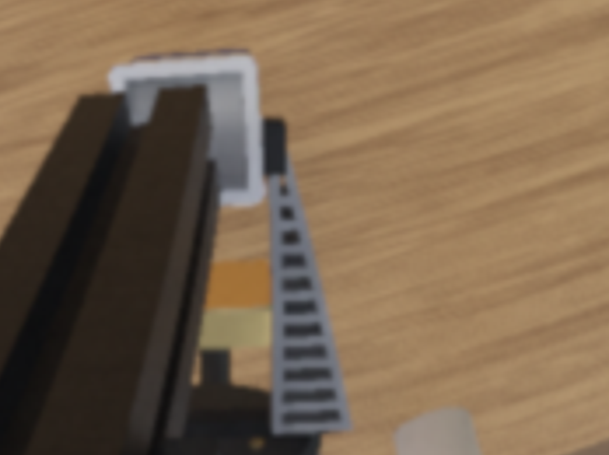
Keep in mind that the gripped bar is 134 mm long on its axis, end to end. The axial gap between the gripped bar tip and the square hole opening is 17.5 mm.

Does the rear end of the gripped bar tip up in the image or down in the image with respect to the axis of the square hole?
Down
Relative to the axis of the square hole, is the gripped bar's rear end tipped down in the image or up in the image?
Down
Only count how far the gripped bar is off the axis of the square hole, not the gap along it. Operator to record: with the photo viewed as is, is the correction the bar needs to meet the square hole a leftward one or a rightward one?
Rightward
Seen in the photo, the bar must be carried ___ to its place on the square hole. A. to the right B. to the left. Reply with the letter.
A
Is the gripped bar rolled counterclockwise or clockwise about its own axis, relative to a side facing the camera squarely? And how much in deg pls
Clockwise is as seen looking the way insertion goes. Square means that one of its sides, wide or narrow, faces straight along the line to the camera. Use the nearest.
Counterclockwise, 24°
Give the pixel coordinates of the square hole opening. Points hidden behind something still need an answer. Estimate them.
(186, 134)
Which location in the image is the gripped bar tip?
(151, 148)
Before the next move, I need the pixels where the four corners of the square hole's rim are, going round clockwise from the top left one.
(123, 79), (242, 70), (249, 190), (131, 196)
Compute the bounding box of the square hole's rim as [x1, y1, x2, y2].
[123, 70, 249, 196]
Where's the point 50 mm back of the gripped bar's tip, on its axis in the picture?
(113, 266)
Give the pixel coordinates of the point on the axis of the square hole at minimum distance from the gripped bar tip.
(182, 145)
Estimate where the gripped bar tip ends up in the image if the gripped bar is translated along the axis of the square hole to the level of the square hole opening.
(158, 137)
